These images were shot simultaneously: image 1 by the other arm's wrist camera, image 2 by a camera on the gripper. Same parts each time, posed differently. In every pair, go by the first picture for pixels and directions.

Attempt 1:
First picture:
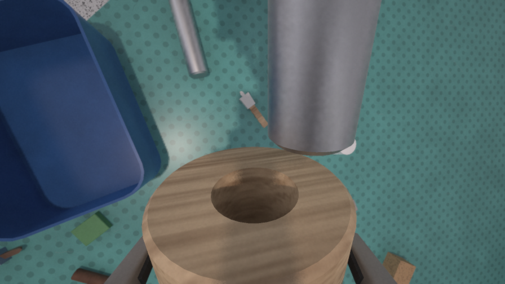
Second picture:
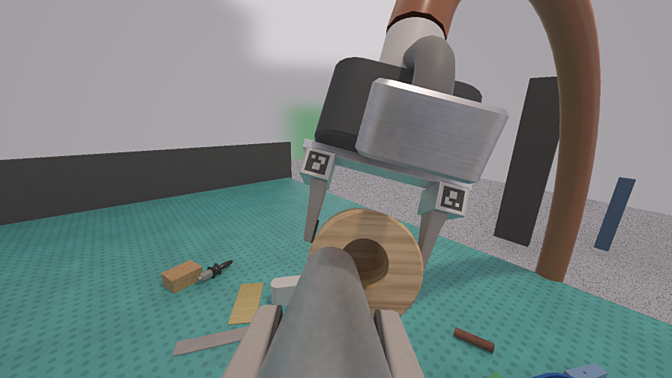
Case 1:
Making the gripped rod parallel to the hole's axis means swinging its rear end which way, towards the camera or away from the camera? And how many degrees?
0 degrees
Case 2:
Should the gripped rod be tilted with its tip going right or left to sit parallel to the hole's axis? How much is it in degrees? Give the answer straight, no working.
0 degrees
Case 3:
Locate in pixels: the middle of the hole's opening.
(254, 189)
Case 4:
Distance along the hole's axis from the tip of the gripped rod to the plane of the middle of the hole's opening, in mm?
13.7 mm

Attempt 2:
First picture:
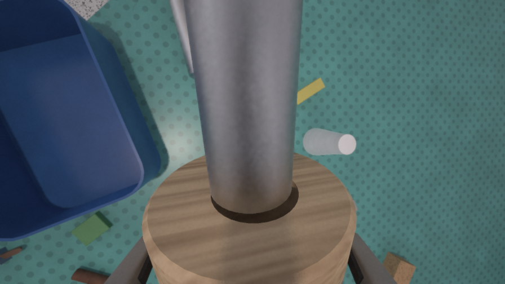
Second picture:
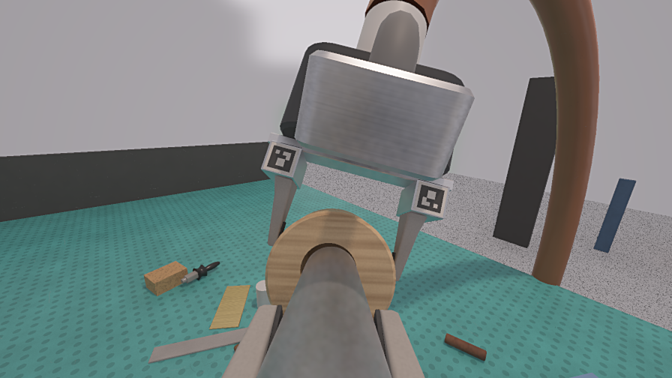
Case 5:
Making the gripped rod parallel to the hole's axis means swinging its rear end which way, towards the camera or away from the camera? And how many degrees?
0 degrees
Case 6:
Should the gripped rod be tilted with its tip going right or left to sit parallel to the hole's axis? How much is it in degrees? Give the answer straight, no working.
0 degrees
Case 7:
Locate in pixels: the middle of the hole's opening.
(254, 189)
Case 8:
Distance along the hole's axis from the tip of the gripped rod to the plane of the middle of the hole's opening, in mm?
0.2 mm

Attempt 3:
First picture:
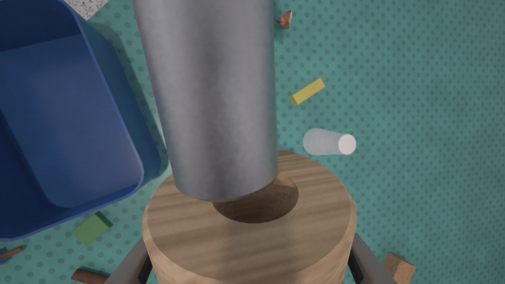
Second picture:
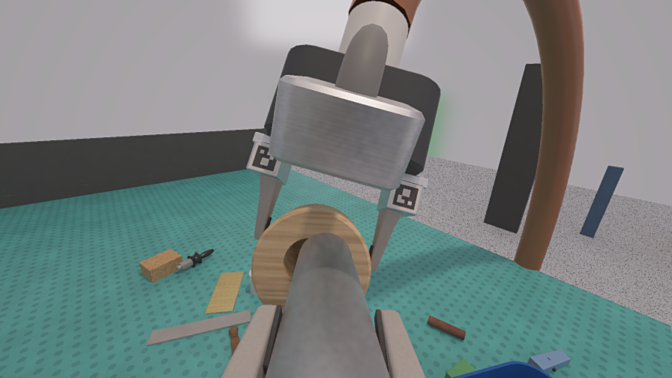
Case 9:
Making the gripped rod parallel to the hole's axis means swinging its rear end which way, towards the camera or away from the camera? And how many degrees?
towards, 4 degrees
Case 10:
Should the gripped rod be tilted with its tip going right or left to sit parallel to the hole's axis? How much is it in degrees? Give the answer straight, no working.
left, 2 degrees
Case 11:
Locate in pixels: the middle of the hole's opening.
(254, 189)
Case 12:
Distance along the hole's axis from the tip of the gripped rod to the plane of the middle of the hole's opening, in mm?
10.5 mm

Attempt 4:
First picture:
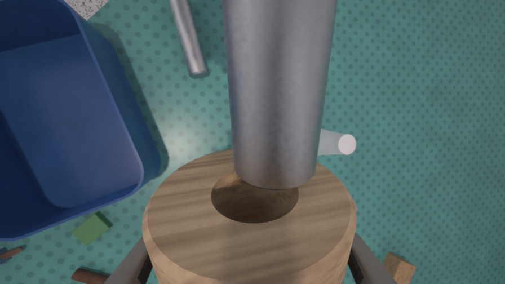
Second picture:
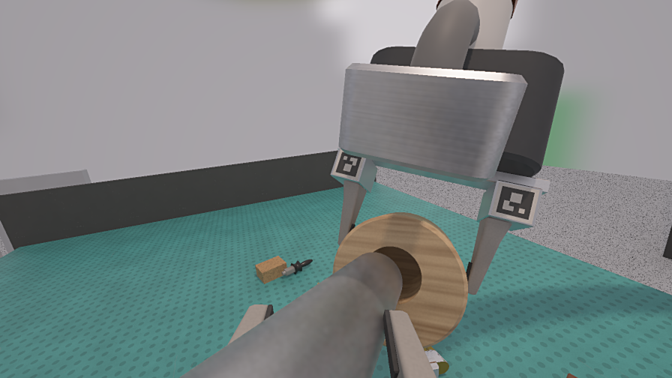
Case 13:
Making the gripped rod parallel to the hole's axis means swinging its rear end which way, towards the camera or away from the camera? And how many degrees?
away, 1 degree
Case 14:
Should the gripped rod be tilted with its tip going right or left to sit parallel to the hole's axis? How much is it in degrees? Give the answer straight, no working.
right, 1 degree
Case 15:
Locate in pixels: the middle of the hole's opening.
(254, 189)
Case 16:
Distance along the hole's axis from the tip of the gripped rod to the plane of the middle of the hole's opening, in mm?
5.4 mm
